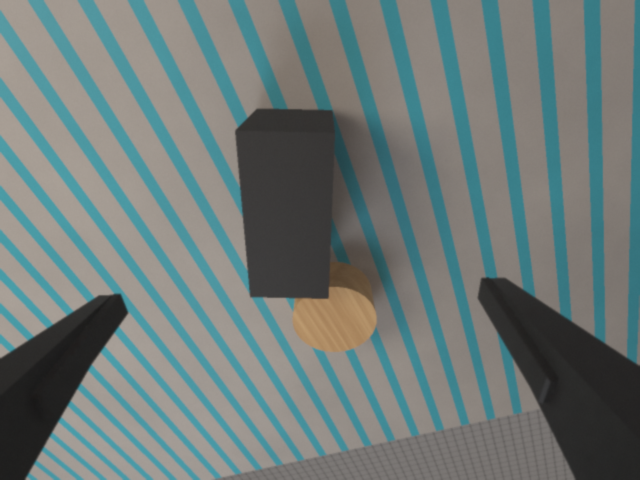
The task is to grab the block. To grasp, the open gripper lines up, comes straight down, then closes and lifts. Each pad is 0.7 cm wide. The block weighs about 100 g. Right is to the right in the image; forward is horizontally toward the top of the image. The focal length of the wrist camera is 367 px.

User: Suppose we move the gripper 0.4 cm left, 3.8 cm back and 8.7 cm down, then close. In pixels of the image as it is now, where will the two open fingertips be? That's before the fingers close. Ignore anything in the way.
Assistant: (215, 255) and (391, 247)

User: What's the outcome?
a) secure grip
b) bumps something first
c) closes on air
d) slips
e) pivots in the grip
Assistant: a
